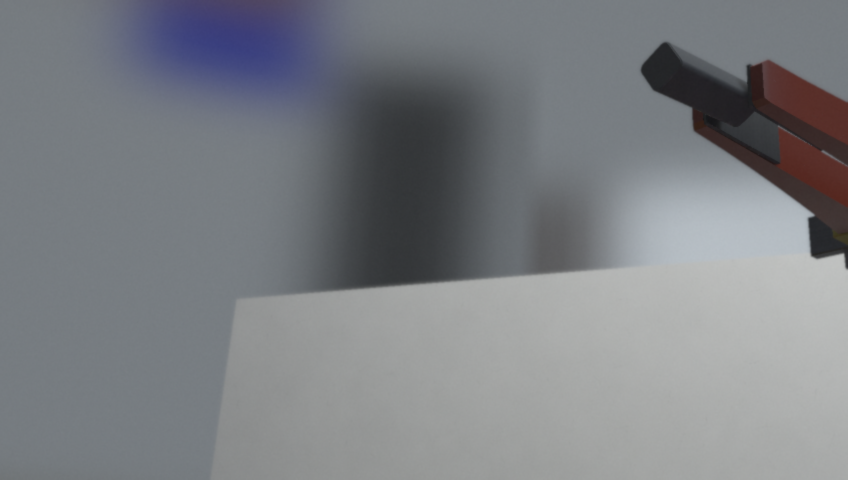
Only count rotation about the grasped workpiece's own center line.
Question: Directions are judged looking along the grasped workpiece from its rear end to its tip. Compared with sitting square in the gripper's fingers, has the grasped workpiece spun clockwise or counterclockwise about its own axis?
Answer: clockwise

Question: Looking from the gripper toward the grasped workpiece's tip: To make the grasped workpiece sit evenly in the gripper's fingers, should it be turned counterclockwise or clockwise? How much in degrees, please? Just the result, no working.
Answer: counterclockwise, 28°
